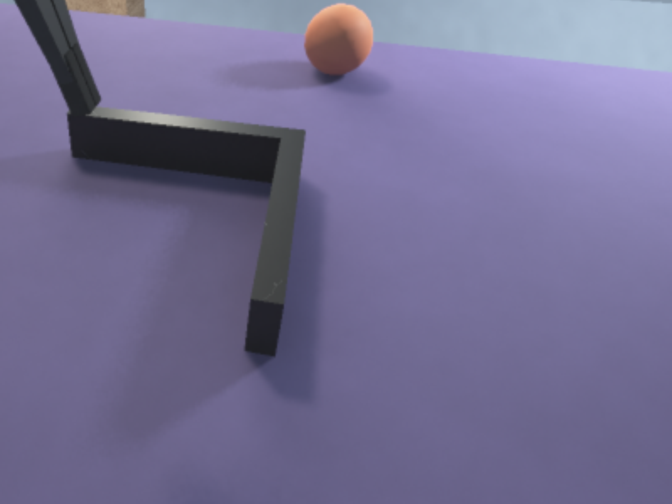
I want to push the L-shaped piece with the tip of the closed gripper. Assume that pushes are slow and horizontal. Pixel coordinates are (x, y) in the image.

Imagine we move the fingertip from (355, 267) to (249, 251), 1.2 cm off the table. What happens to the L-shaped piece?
It slides, and turns clockwise by about 15° (seen from above).
